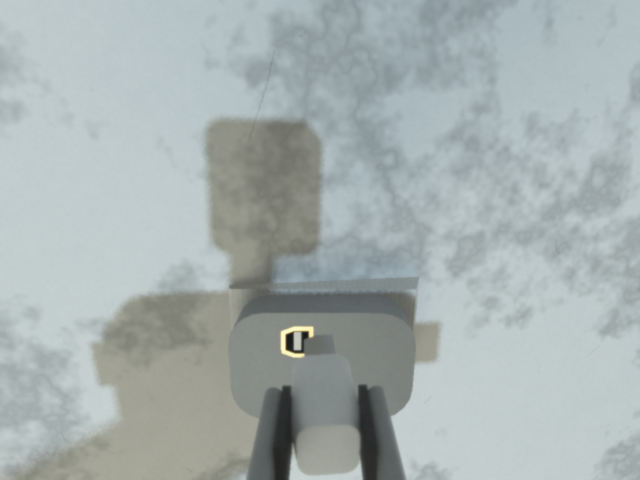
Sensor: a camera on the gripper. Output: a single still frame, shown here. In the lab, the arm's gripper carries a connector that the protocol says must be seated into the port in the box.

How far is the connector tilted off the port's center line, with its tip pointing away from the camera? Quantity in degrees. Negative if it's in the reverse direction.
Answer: 2
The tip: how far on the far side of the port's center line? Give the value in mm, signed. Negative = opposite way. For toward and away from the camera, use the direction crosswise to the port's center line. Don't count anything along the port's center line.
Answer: -10.1
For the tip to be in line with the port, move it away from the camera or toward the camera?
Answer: Away
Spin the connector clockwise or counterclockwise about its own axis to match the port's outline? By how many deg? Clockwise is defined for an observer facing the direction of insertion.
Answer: Clockwise, 1°
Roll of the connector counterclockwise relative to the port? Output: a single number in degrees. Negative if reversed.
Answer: 1
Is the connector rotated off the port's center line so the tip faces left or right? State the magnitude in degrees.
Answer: Left, 3°
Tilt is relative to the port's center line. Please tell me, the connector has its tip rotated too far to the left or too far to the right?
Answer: Too far to the left.
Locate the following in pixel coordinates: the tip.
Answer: (318, 348)
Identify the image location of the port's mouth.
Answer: (297, 342)
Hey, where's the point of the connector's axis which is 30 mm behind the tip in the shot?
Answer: (327, 436)
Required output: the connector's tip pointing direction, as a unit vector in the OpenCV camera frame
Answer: [-0.07, -0.25, 0.97]
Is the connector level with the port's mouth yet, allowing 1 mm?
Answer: No
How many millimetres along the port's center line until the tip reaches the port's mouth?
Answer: 19.3 mm
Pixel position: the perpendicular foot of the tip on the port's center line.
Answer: (292, 381)
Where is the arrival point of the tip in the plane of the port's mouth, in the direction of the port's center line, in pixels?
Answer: (318, 314)
